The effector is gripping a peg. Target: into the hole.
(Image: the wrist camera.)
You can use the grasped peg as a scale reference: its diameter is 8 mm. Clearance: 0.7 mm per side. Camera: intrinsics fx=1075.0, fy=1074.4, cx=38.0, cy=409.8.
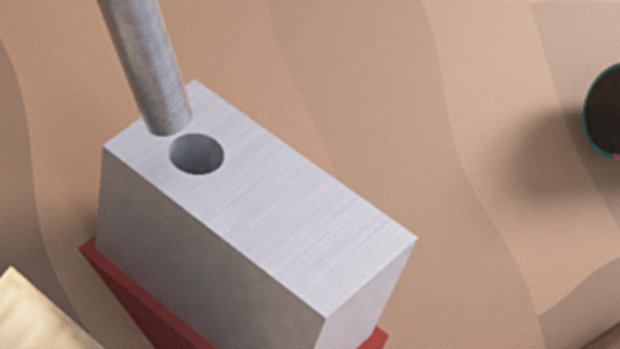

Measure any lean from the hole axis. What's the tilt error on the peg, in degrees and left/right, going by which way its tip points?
19° right
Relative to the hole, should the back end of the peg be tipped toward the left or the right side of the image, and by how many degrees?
Toward the right side, 19 degrees
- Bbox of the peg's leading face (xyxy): [144, 98, 192, 136]
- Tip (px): (168, 117)
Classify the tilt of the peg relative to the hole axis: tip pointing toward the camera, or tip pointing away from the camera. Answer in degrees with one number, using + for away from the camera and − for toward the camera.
5
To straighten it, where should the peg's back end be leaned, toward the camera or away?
It should be leaned away from the camera.
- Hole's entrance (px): (196, 153)
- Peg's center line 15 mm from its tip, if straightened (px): (179, 43)
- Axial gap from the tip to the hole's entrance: 0.008 m
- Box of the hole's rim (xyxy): [168, 133, 224, 175]
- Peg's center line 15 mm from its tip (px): (144, 49)
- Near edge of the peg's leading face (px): (165, 136)
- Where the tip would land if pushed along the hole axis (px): (163, 153)
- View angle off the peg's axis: 45°
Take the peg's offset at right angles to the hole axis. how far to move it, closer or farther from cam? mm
farther, 1 mm
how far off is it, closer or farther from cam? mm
closer, 1 mm
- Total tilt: 20°
